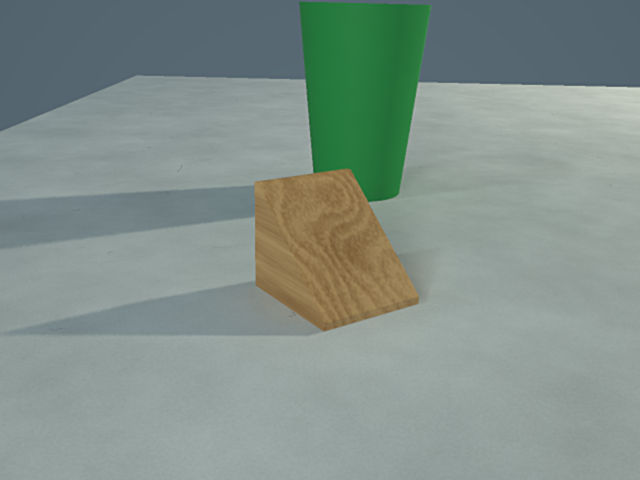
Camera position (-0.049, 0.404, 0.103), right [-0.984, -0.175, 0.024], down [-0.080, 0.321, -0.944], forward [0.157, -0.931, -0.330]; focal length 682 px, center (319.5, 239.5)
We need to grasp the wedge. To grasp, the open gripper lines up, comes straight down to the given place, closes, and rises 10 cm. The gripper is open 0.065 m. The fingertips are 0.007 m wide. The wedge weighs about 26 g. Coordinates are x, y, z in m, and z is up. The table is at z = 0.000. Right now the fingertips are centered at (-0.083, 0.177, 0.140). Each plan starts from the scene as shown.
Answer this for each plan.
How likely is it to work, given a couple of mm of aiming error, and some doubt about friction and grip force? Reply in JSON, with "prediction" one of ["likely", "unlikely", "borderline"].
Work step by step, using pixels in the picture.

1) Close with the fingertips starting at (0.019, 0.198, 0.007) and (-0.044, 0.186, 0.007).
Open fingertips: (222, 294) and (411, 297)
Their height above the table: 0.007 m
Way in: clear.
The fingers overlap it by 0.012 m from their tips.
They meet a corner or a slope.
That's too steep for friction to hold.
Answer: {"prediction": "unlikely"}

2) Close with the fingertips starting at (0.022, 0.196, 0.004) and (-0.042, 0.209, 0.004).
Open fingertips: (217, 300) and (398, 335)
Their height above the table: 0.004 m
Way in: clear.
The fingers overlap it by 0.005 m from their tips.
They meet a corner or a slope.
That's too steep for friction to hold.
Answer: {"prediction": "unlikely"}
